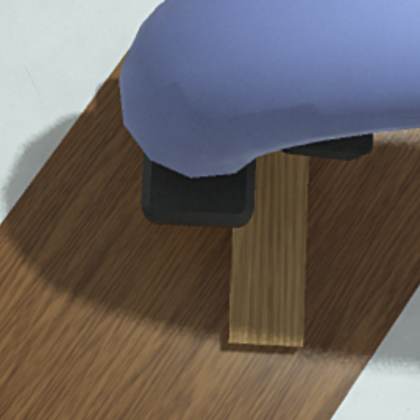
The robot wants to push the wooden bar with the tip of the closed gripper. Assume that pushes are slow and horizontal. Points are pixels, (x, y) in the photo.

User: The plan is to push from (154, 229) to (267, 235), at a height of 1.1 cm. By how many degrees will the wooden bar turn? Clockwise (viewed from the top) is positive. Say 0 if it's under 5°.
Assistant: 0
